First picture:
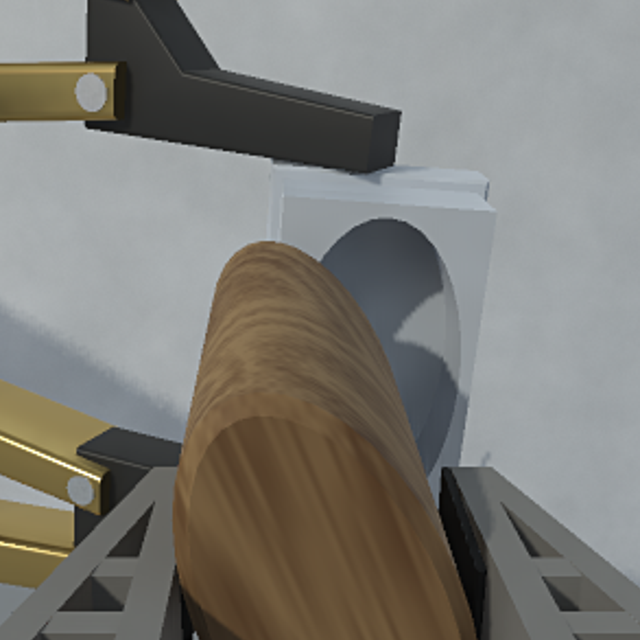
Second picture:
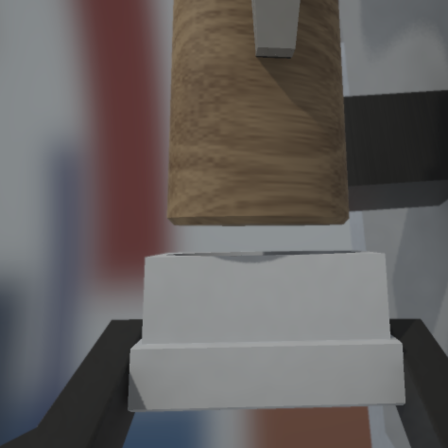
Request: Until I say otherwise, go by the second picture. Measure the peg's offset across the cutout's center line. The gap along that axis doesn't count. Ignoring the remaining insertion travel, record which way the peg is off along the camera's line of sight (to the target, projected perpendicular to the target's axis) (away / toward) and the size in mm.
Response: Toward, 7.4 mm

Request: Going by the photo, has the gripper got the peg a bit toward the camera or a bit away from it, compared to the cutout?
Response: A bit toward the camera, 7.4 mm.

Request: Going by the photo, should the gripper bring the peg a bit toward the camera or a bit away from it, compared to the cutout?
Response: A bit away from the camera, 7.4 mm.
